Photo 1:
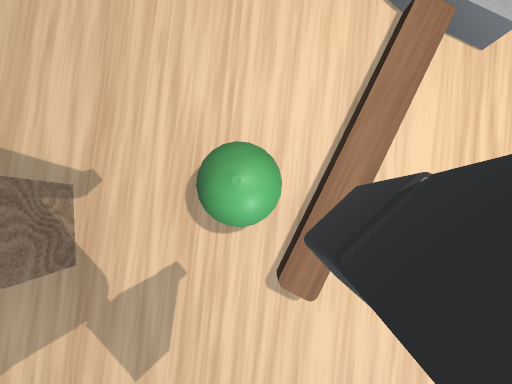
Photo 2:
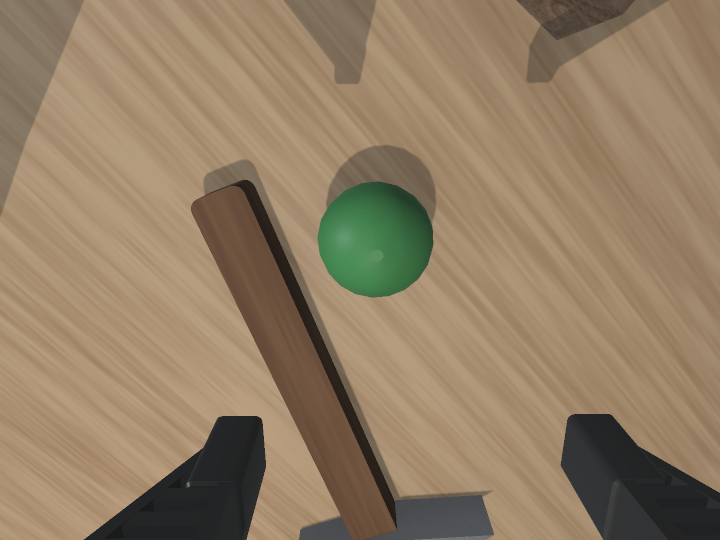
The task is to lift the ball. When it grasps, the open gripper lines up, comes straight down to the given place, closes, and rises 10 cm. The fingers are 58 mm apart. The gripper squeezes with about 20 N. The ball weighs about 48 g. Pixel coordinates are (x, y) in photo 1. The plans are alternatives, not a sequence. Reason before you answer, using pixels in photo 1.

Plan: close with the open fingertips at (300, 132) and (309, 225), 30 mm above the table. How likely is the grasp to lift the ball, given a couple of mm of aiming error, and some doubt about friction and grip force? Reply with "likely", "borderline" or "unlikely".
Way in: clear.
Between the pads: nothing. They close 10 mm to the side of it.
Answer: unlikely

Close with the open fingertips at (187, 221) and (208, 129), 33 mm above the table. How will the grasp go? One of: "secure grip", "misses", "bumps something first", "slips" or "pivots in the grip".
Way in: clear.
The fingers overlap it by 10 mm from their tips.
They meet a corner or a slope.
That's too steep for friction to hold.
Answer: slips
